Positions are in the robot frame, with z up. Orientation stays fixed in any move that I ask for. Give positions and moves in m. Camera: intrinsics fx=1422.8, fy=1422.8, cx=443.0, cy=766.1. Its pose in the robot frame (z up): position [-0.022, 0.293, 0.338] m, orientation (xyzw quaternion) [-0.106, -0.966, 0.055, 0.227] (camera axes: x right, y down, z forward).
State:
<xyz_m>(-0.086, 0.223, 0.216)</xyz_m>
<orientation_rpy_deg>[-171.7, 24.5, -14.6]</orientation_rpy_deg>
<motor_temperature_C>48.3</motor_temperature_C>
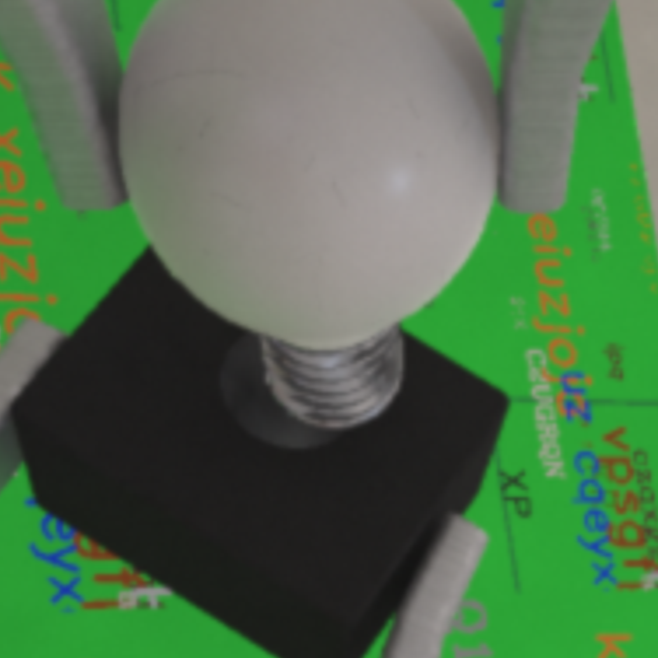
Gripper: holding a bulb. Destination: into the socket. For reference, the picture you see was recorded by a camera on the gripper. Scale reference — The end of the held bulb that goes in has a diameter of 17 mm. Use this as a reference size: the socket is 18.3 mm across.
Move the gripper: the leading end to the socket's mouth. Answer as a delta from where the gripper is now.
(0.003, -0.001, -0.005)
